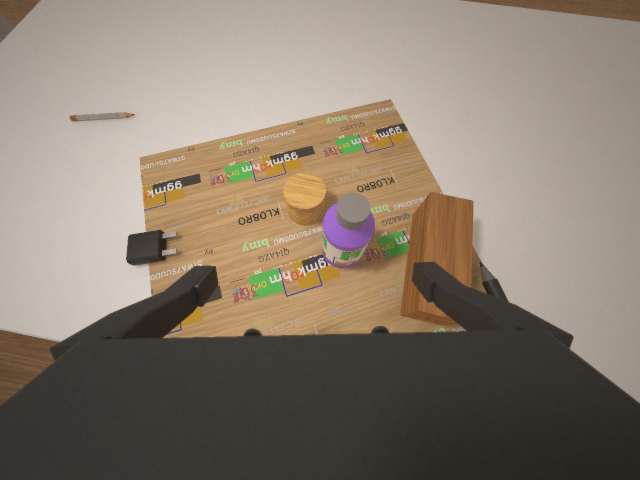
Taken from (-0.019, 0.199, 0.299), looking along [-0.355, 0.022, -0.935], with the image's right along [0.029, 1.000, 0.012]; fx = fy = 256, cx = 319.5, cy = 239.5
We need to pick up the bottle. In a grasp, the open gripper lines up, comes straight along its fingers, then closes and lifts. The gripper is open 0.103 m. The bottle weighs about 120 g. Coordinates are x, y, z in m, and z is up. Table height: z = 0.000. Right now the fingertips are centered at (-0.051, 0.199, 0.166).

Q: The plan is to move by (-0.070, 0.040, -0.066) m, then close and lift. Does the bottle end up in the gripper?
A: Yes.
